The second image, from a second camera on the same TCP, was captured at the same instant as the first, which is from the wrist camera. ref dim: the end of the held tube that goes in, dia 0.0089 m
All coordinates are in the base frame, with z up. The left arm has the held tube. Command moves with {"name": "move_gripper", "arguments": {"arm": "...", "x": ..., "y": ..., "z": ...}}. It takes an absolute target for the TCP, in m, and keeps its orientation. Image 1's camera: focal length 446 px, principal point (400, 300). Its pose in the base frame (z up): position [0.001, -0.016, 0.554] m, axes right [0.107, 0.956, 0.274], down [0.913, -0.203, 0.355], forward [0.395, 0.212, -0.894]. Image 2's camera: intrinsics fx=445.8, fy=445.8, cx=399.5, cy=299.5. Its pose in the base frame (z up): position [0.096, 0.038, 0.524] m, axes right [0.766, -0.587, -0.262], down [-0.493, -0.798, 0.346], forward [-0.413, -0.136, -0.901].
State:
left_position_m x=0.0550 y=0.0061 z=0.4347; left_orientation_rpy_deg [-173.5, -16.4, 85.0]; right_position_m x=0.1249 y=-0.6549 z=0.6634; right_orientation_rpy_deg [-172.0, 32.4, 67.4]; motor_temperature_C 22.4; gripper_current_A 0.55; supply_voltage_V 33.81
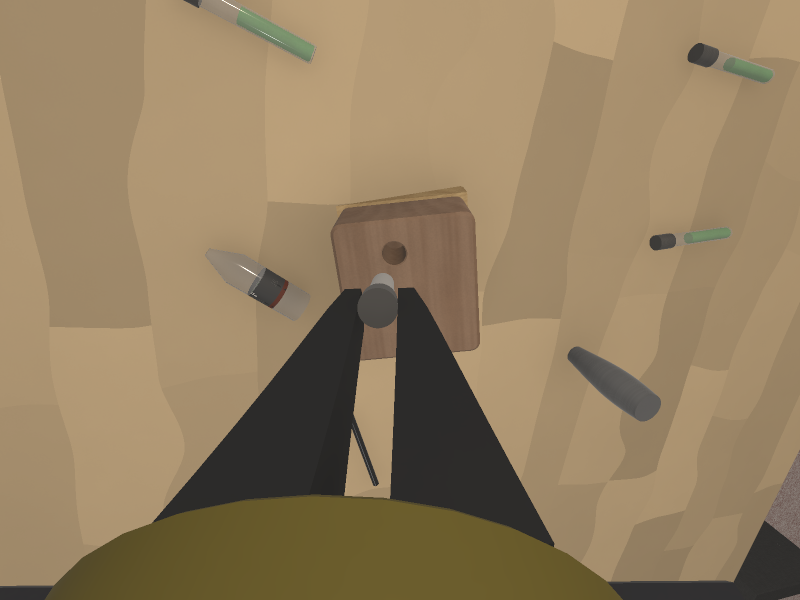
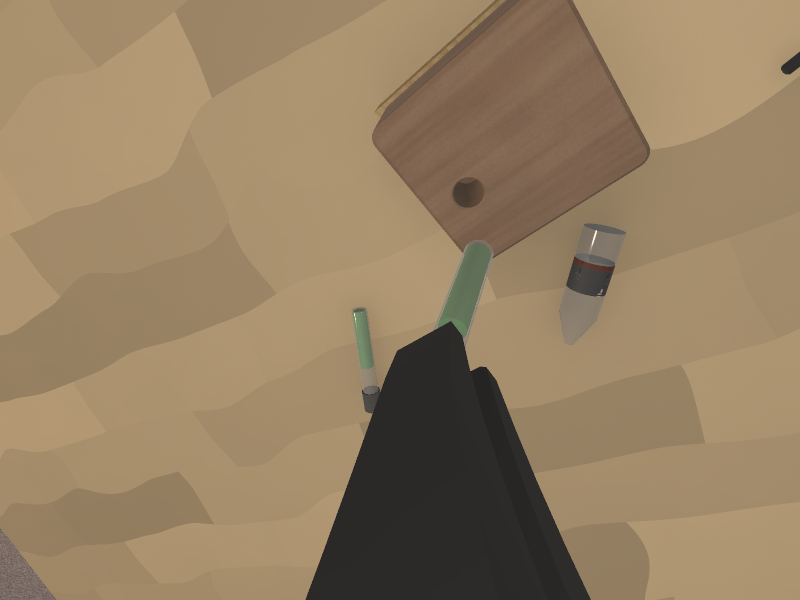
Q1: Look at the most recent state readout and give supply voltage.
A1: 33.81 V
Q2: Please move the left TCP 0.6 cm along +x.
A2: {"name": "move_gripper", "arguments": {"arm": "left", "x": 0.0610, "y": 0.0061, "z": 0.4347}}
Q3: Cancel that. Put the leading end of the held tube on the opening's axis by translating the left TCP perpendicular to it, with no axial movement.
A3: {"name": "move_gripper", "arguments": {"arm": "left", "x": 0.0555, "y": 0.0096, "z": 0.4357}}
